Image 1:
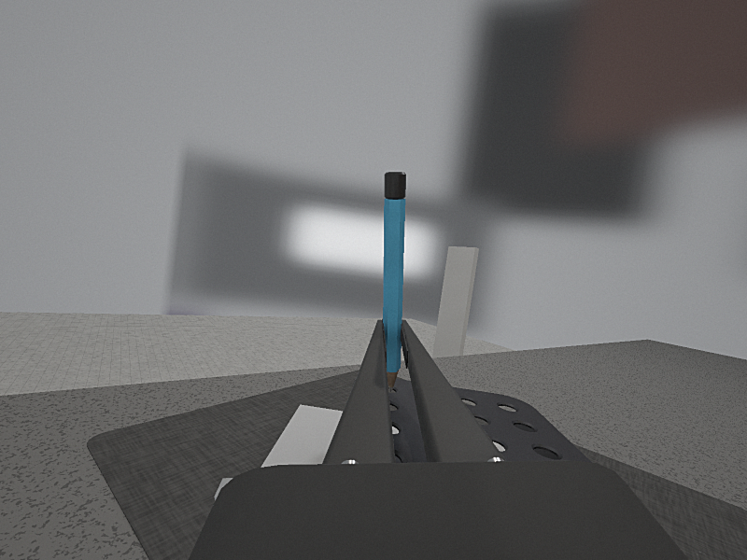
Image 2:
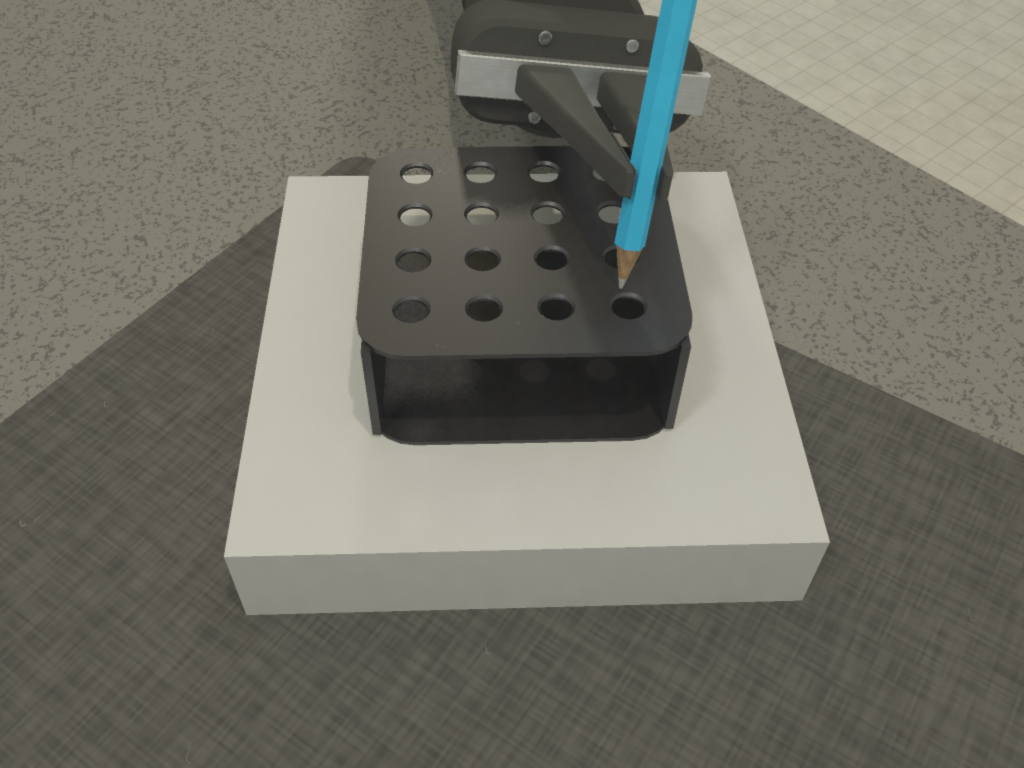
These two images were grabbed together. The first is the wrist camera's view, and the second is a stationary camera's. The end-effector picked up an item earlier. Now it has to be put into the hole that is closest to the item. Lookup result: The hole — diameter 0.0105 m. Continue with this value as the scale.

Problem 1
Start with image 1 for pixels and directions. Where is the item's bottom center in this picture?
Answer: (391, 391)
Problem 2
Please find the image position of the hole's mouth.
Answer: (387, 388)
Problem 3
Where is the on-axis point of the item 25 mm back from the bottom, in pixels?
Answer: (391, 352)
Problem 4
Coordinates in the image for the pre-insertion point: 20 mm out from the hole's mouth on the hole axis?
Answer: (392, 355)
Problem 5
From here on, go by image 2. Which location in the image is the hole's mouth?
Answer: (628, 305)
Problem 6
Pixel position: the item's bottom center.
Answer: (620, 287)
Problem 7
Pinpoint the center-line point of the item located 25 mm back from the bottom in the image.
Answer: (635, 217)
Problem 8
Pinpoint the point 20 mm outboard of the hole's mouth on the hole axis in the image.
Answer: (634, 259)
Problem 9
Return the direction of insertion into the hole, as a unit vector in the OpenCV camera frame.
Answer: [-0.01, 0.65, 0.76]
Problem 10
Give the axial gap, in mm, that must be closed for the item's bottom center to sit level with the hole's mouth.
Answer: 1.2 mm
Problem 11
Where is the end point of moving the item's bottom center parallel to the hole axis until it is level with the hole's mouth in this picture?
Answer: (620, 290)
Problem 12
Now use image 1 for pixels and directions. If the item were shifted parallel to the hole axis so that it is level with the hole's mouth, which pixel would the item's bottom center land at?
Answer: (390, 393)
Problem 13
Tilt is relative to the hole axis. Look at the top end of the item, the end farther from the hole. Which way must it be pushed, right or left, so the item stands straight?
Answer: Right
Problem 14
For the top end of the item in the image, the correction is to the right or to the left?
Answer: right
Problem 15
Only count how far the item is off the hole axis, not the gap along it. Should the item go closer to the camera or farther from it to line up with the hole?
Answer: Farther
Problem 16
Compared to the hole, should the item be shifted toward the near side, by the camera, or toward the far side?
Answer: Toward the far side, 6.9 mm.
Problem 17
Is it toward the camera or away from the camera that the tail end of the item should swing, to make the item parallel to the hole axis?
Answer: away
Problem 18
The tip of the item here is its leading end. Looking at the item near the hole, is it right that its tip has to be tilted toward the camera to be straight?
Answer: Yes
